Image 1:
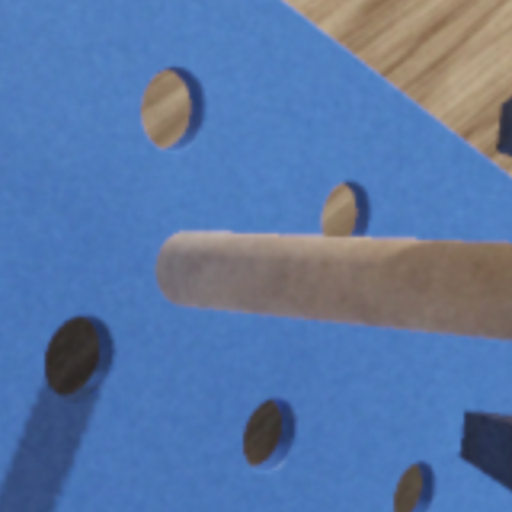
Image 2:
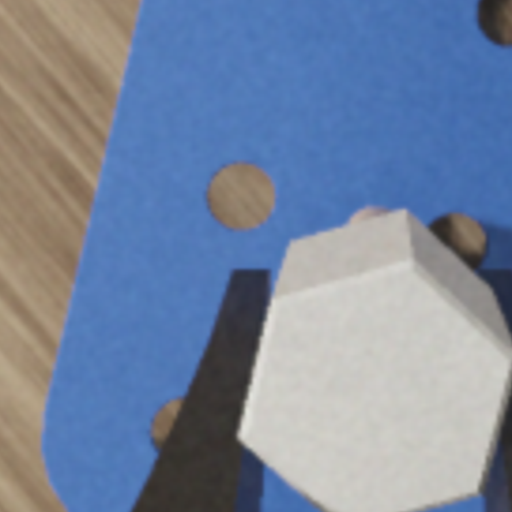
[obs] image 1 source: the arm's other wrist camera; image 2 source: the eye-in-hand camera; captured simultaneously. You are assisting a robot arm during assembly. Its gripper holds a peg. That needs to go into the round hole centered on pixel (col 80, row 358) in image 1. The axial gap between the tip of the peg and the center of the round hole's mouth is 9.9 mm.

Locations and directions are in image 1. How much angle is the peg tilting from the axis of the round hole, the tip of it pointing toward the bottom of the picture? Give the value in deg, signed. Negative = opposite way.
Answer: 4
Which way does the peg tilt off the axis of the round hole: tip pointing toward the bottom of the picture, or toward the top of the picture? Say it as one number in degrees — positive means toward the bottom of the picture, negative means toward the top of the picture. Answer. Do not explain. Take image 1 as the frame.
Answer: 4
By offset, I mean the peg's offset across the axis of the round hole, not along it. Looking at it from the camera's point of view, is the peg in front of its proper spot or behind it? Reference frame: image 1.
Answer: behind
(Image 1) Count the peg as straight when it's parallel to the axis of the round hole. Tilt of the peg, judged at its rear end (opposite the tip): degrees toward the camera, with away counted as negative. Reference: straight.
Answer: 7°
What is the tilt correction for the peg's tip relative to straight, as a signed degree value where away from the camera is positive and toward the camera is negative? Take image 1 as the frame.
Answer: -7°
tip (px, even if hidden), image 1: [183, 268]
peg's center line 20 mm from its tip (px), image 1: [332, 279]
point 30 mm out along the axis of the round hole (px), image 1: [317, 427]
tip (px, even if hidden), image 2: [376, 235]
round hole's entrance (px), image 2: [455, 246]
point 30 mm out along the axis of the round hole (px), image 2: [495, 256]
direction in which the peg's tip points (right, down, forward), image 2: [0.00, -0.14, 0.99]
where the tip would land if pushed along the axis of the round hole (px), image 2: [369, 233]
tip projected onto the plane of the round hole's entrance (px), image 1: [112, 254]
